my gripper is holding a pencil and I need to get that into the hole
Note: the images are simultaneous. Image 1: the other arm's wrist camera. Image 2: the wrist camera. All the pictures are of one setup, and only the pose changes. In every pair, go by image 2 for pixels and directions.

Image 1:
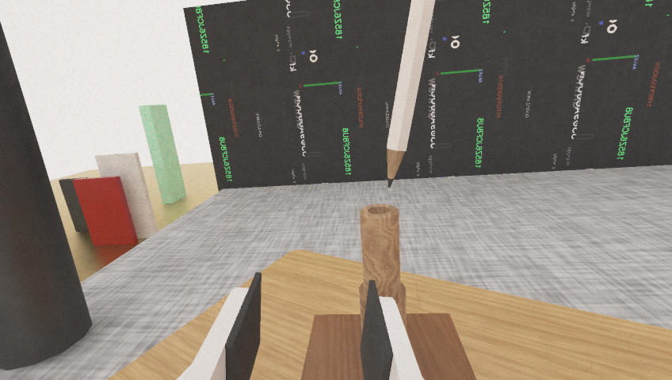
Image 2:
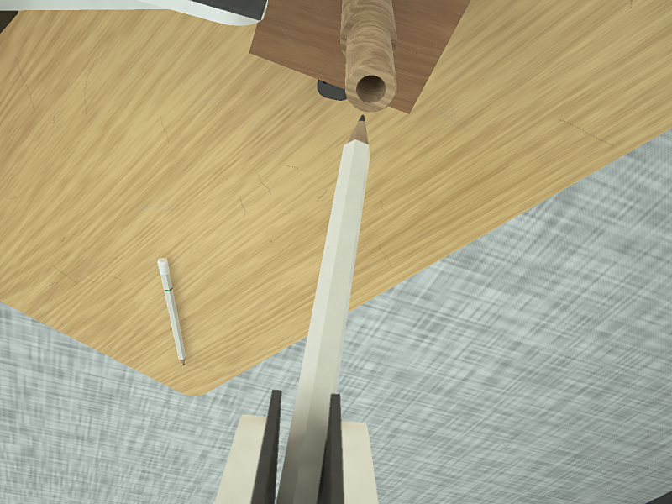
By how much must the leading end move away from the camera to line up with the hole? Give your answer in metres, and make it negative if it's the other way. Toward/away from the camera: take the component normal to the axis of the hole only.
-0.0030

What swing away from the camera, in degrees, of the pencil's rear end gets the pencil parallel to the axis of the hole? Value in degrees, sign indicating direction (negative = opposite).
-9

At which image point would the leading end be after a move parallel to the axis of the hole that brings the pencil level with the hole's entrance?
(362, 100)

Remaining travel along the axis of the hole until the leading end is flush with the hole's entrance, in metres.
0.0086 m

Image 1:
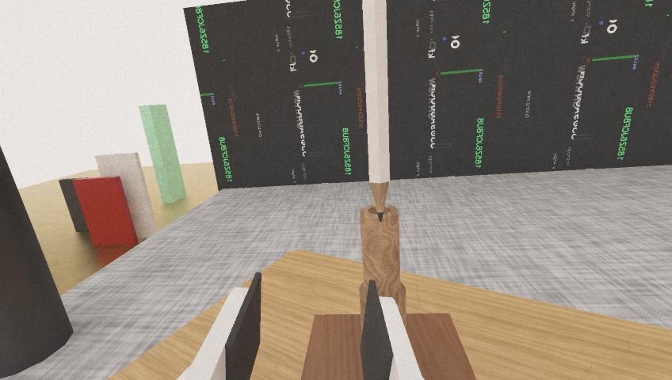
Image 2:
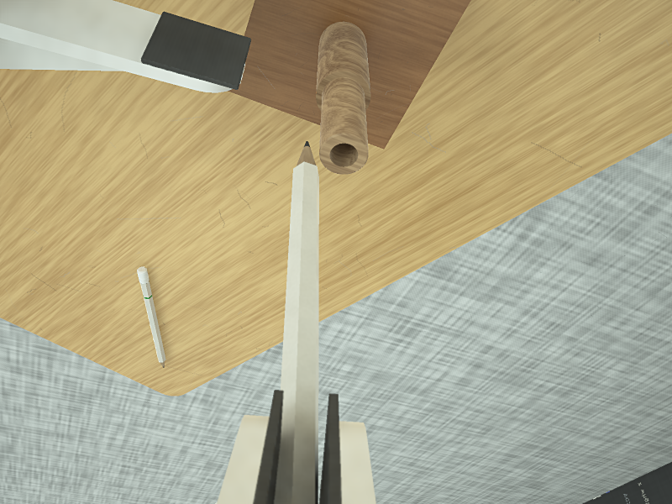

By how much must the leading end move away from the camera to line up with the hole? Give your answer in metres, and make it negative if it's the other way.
0.0040

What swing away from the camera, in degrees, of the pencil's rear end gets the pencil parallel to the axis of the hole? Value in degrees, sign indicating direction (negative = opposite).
-1

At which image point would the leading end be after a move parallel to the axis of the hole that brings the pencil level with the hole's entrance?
(307, 141)

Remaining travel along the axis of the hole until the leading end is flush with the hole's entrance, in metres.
0.0002 m

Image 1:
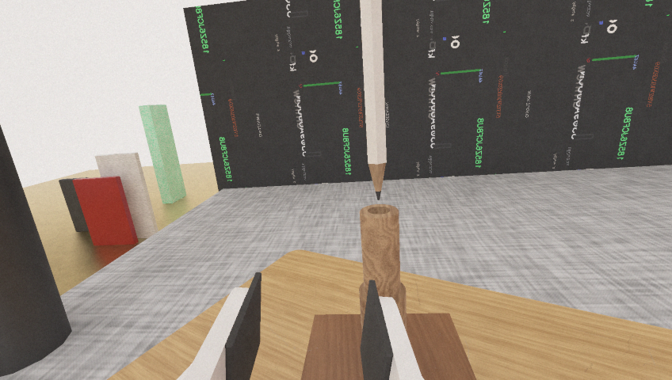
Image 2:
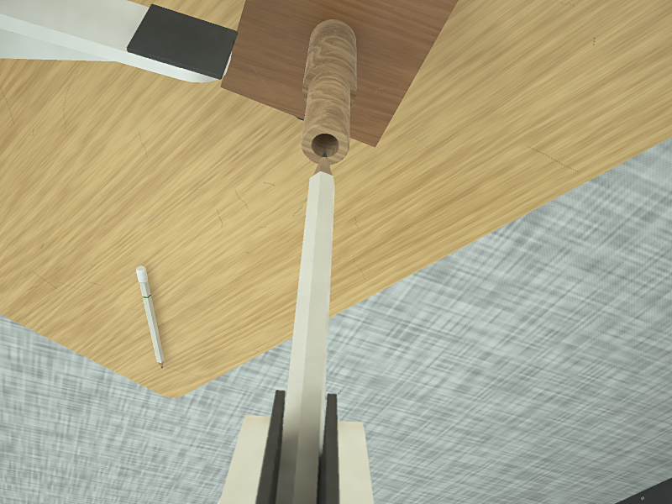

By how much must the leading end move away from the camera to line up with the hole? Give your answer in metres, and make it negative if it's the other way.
0.0000

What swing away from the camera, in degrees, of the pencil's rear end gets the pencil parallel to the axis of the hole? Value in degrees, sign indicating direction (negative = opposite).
0

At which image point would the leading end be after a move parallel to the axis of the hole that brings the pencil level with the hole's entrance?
(325, 145)

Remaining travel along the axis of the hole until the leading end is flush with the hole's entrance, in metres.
0.0039 m

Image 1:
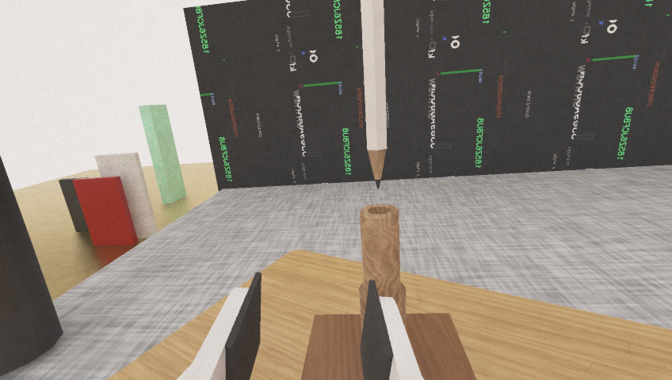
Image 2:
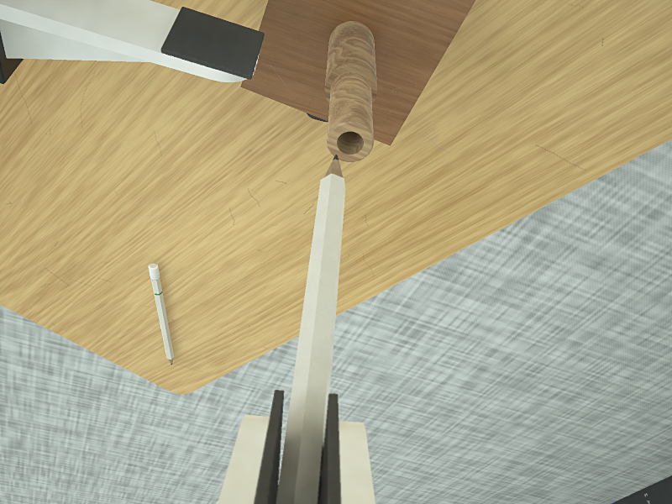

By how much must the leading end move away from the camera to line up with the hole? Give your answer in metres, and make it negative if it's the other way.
0.0018

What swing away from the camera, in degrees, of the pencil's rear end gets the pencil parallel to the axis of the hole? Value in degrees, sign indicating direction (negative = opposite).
0

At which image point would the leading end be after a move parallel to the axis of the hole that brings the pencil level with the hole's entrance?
(337, 137)

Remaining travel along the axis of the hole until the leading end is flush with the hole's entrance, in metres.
0.0095 m

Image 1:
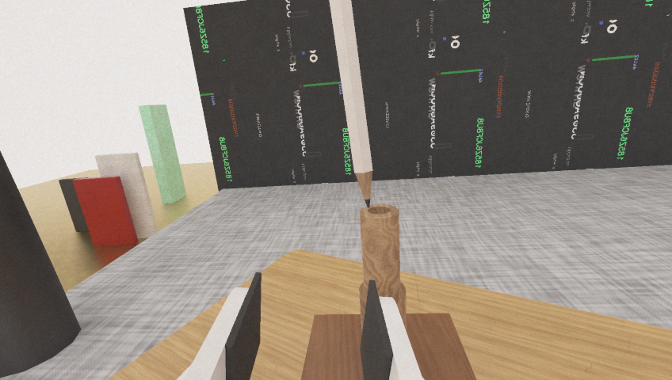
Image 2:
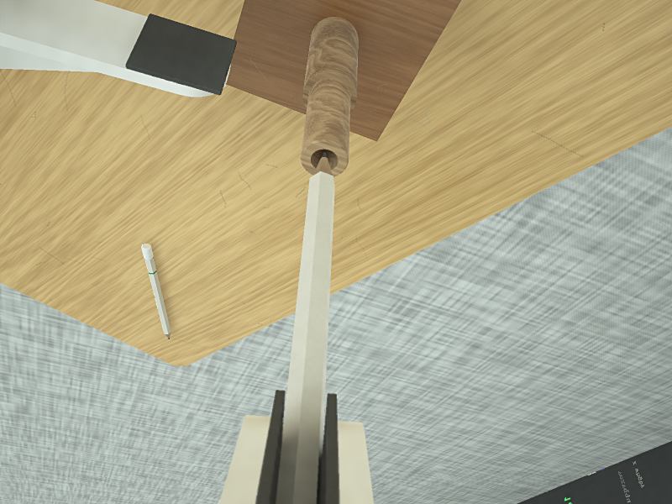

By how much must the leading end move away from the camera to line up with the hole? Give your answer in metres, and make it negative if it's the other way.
0.0039

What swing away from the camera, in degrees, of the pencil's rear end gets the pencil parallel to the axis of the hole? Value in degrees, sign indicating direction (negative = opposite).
5

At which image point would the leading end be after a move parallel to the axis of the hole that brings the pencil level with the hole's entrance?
(324, 149)

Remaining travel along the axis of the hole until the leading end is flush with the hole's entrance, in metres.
0.0017 m
